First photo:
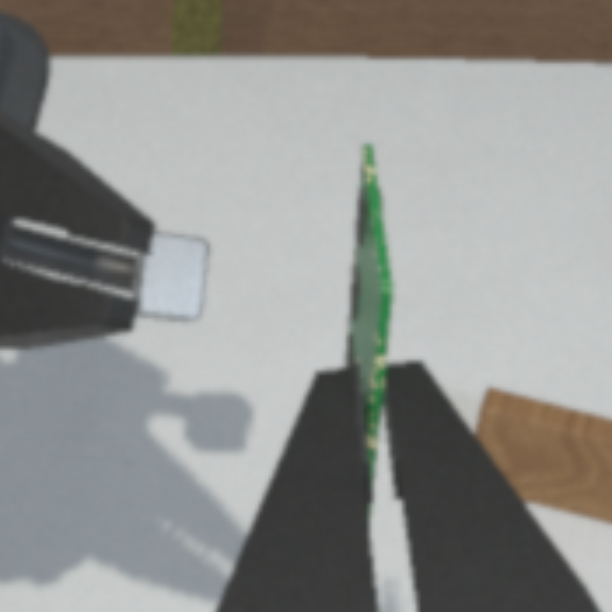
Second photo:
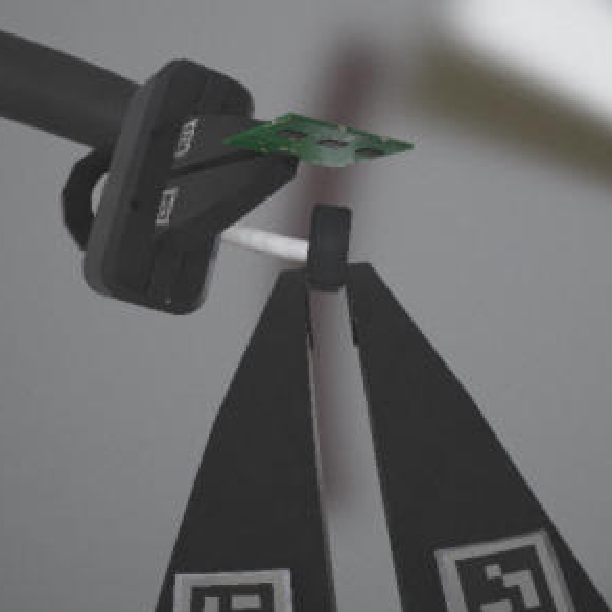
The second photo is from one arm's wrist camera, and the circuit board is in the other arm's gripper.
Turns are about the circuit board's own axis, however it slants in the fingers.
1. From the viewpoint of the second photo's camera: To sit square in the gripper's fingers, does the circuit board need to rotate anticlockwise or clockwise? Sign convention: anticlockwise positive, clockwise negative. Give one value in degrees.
-9
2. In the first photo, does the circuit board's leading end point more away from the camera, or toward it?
Away
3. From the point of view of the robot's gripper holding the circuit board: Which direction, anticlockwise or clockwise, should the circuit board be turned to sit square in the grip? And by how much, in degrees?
9° anticlockwise
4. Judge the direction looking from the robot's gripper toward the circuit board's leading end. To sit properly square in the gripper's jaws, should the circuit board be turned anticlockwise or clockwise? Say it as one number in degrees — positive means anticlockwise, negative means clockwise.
9
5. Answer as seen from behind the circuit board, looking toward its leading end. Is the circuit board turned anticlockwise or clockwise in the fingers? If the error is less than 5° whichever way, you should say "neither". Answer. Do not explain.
Clockwise
